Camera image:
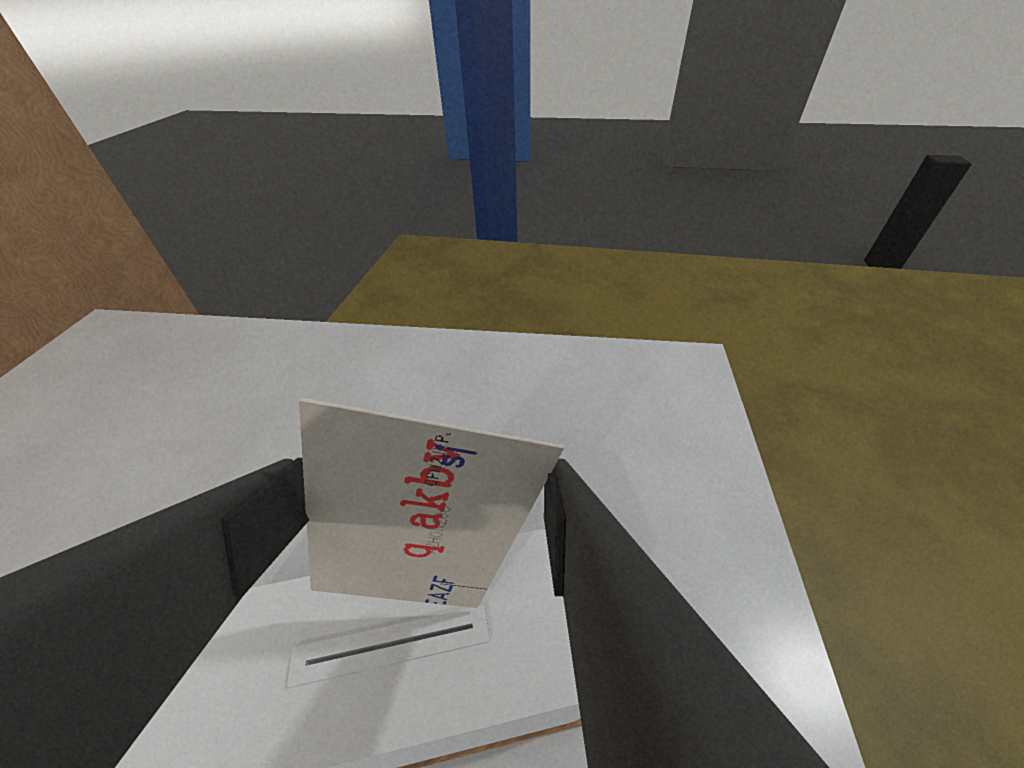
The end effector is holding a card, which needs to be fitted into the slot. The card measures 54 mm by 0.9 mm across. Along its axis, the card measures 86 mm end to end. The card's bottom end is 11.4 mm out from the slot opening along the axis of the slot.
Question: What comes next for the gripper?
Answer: Tilt the card's back end 17 deg to the left and 4 deg toward the bottom of the picture, pivoting on its tip. Twist it 11 deg anticlockwise, as seen from its back end. Shift the card 2.7 mm to the left and 10.3 mm toward the bottom of the picture. Then slide it straight in.
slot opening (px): [390, 643]
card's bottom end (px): [397, 598]
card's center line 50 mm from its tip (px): [416, 517]
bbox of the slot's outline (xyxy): [307, 623, 470, 665]
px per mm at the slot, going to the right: 3.0
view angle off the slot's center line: 21 deg
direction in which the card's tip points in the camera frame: [-0.27, 0.73, 0.63]
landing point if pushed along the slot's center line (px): [404, 610]
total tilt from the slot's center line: 18 deg
